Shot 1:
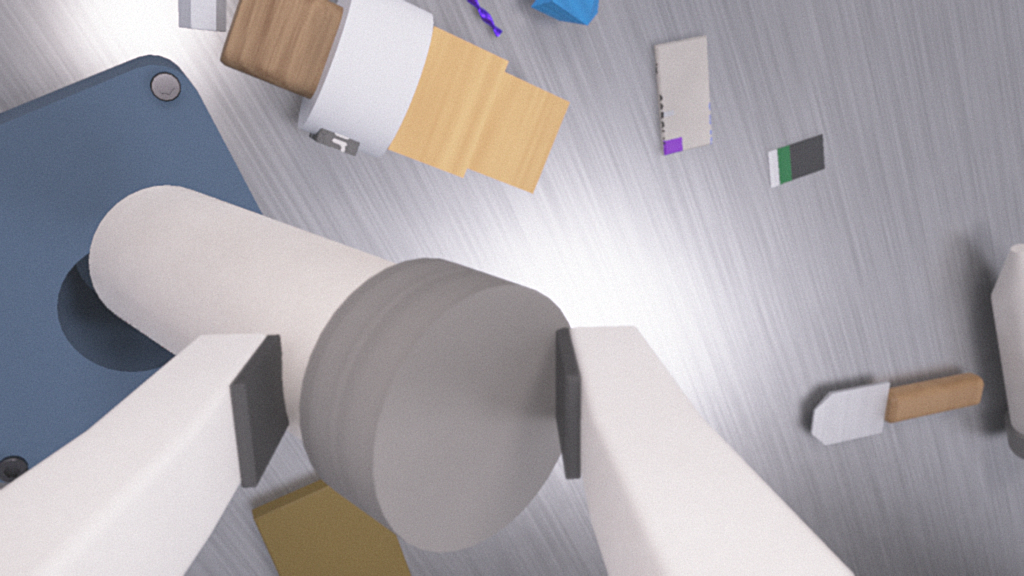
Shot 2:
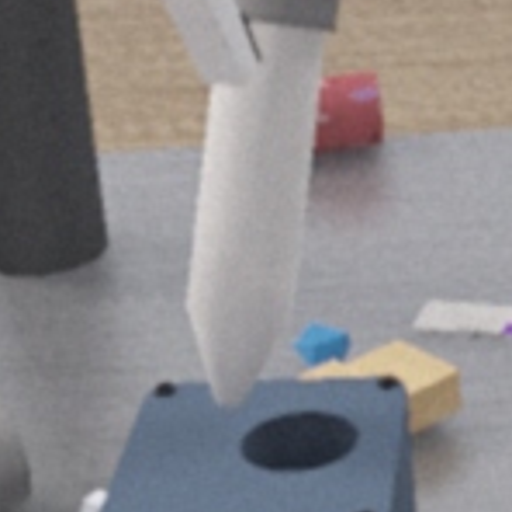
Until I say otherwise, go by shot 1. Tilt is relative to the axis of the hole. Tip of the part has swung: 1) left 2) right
1
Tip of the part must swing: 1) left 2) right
2
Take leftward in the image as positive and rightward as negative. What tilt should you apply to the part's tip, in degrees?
-22°
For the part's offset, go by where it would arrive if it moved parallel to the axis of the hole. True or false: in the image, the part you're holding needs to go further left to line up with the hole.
False
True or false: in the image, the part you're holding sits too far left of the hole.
True
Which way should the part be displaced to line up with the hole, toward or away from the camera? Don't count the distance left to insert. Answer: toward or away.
away
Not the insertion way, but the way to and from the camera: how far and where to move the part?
19.1 mm farther from the camera
